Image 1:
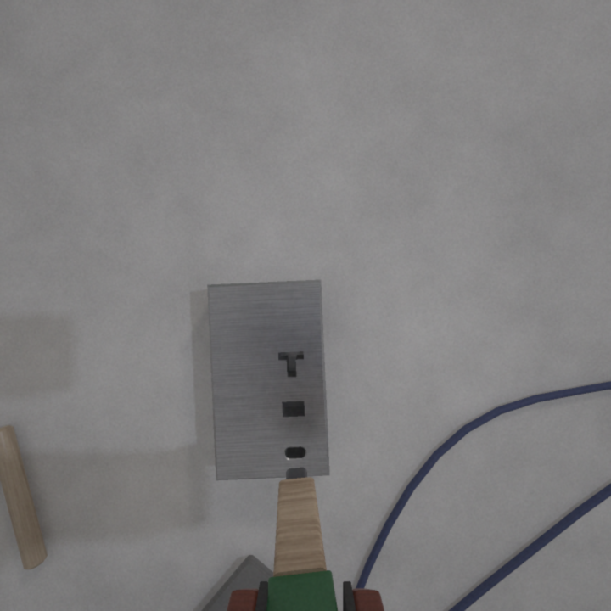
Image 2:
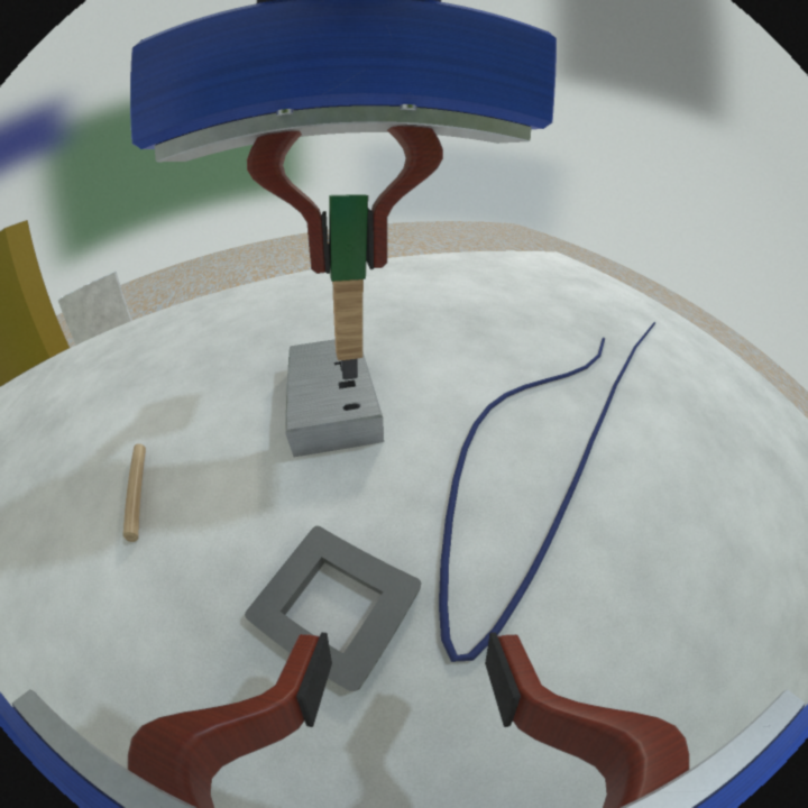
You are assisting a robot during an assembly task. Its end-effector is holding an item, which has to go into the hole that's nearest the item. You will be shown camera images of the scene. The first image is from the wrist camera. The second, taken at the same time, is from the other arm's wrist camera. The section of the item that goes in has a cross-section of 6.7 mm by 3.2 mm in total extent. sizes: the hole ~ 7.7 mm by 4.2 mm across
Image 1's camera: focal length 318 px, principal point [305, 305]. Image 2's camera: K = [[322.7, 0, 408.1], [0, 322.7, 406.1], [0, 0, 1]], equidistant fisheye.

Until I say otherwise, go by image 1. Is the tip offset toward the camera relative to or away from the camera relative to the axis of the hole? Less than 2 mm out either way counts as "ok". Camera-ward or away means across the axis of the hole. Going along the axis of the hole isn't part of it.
ok
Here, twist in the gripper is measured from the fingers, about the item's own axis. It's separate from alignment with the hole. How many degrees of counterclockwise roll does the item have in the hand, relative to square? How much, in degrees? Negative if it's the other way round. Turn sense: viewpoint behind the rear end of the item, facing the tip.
4
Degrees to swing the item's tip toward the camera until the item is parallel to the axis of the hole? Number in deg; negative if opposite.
0
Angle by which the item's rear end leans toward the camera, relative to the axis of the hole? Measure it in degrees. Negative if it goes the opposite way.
0
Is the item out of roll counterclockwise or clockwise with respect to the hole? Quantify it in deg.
2 deg counterclockwise
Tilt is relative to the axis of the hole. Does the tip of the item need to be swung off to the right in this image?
Yes.
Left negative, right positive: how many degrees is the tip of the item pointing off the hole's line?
-3°
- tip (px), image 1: [296, 472]
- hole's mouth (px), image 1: [295, 453]
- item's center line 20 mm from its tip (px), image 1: [298, 512]
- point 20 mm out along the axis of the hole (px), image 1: [293, 483]
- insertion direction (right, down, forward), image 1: [0.00, 0.00, 1.00]
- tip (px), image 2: [350, 377]
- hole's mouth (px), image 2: [351, 406]
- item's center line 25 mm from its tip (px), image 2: [348, 323]
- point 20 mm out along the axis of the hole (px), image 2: [347, 369]
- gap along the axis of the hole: 15 mm
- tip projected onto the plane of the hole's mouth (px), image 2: [353, 404]
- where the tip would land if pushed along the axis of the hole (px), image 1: [297, 450]
